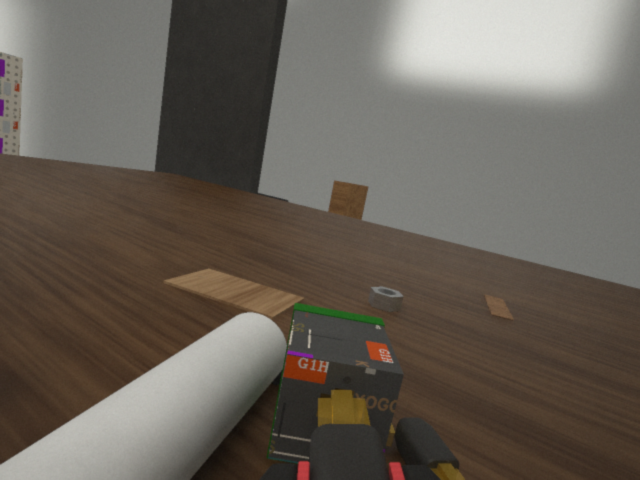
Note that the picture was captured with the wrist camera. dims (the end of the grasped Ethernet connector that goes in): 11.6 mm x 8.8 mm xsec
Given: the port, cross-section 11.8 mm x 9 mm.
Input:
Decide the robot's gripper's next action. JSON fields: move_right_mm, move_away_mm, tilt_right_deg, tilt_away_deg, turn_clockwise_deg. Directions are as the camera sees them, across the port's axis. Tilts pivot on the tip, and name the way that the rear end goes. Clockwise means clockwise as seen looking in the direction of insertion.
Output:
{"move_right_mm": -0.1, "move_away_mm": 2.7, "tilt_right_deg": 0, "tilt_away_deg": 0, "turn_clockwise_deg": 11}
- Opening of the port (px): (340, 408)
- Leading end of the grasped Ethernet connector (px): (341, 409)
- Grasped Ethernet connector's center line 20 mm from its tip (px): (346, 468)
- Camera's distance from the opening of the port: 11.1 cm
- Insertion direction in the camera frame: [0.02, -0.19, 0.98]
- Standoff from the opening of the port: 5 mm
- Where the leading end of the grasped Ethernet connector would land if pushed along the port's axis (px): (340, 399)
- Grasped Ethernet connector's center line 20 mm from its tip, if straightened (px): (346, 468)
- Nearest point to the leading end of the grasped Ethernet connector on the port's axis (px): (341, 419)
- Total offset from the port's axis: 3 mm
